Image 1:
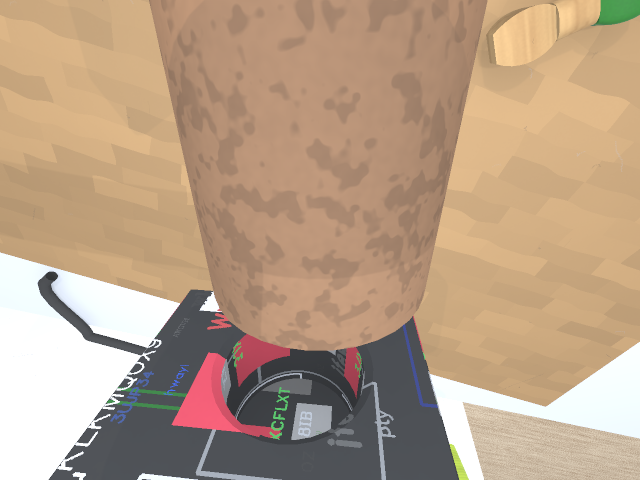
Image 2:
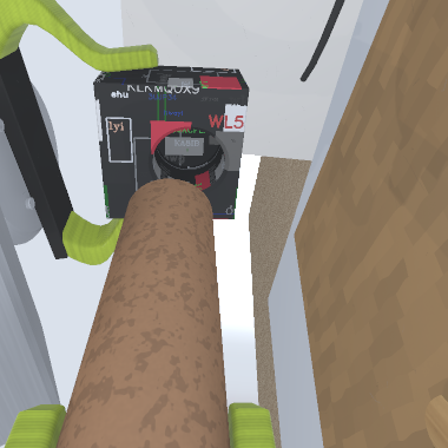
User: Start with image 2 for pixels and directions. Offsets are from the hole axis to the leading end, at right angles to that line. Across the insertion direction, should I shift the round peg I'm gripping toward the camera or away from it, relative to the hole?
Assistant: I should shift it toward the camera.
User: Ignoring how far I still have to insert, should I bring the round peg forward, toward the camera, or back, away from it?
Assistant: I should bring it forward.
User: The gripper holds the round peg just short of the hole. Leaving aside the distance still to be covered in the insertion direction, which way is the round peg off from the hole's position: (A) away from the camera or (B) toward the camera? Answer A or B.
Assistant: A
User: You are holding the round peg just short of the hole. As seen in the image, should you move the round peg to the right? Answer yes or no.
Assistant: Yes
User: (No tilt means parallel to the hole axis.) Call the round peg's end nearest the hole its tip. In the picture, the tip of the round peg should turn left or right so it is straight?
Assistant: left
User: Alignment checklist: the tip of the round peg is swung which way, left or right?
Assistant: right
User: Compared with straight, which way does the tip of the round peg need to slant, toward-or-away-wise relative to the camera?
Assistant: Toward the camera
